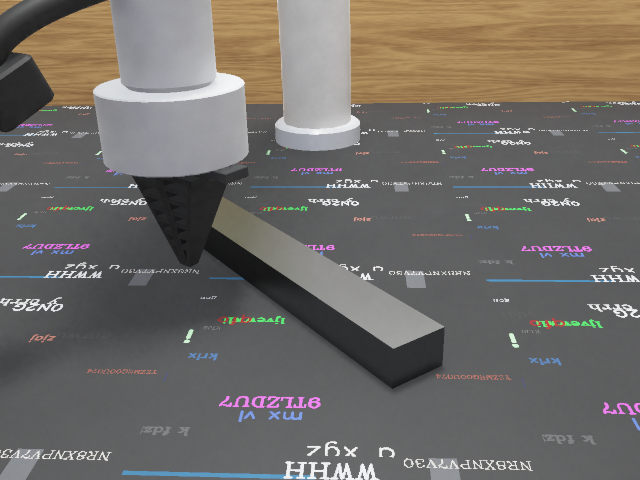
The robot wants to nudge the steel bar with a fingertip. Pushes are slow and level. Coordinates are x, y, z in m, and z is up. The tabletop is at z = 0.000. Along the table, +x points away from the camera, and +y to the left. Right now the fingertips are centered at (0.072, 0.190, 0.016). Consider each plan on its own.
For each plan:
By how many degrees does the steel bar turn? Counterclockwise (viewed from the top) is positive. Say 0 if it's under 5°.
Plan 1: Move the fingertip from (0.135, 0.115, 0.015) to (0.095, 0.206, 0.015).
27
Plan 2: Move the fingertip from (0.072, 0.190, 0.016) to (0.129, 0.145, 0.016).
-17
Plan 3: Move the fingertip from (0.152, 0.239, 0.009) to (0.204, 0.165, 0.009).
-24
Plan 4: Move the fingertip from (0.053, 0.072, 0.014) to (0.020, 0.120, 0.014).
-16
